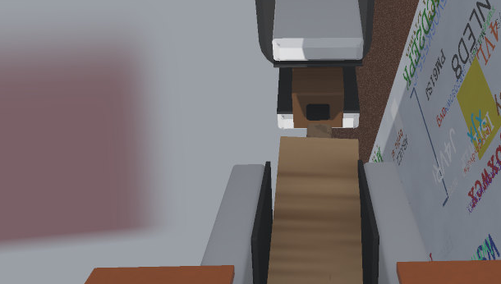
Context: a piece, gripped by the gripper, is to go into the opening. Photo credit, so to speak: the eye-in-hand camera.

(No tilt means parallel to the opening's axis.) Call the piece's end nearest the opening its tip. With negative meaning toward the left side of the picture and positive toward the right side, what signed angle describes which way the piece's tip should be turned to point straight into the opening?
-2°
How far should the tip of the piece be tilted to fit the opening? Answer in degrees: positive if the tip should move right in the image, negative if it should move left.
-2°
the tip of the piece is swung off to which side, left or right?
right
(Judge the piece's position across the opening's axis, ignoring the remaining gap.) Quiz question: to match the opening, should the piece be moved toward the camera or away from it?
Away from it
